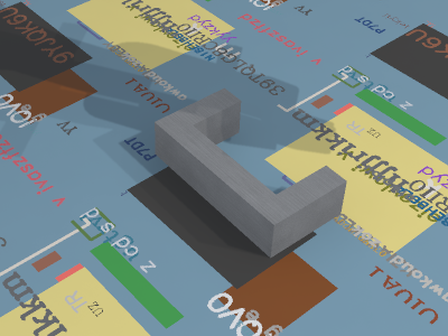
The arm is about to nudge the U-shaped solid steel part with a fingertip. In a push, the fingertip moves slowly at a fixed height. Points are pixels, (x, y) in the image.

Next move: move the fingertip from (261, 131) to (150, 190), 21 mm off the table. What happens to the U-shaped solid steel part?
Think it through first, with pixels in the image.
In the image, it goes mostly left.
The center of mass is at (235, 172). Projected to the push's height, it's at (236, 164).
The push's line passes above the center of mass.
Pushing left, above the center of mass, turns it counterclockwise.
Answer: It slides, and turns counterclockwise by about 40° (seen from above).
